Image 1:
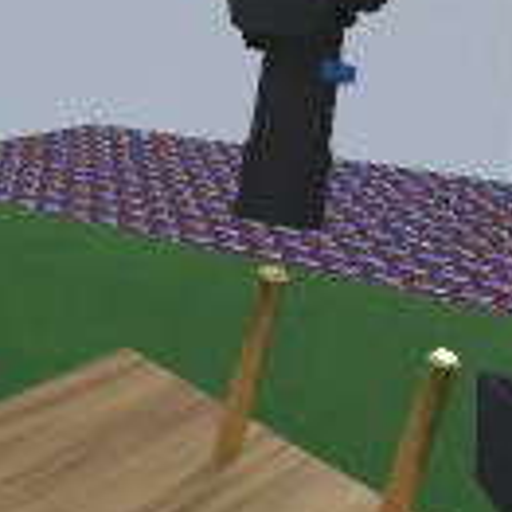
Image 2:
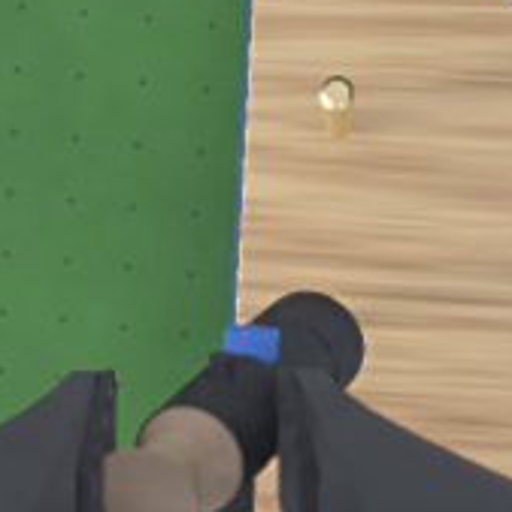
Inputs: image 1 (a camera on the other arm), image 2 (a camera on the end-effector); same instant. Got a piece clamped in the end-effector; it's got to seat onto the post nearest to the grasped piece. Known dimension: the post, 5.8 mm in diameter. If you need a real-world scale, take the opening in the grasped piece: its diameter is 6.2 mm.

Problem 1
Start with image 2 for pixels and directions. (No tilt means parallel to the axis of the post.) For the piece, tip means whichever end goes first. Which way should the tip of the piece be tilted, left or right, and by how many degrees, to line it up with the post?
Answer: Left, 15 degrees

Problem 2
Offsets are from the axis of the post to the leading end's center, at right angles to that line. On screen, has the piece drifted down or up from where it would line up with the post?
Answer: Down

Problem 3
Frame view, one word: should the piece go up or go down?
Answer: up

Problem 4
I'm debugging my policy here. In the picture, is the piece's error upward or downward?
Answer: Downward

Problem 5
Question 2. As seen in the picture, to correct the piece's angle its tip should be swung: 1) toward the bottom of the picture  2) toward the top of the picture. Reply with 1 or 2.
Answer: 1

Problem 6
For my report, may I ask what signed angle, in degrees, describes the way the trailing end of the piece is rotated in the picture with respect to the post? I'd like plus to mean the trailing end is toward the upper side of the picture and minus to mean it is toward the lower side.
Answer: -13°

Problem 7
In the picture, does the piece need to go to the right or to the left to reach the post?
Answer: It needs to go to the right.

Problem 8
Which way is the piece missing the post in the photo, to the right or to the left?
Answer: It's missing it to the left.
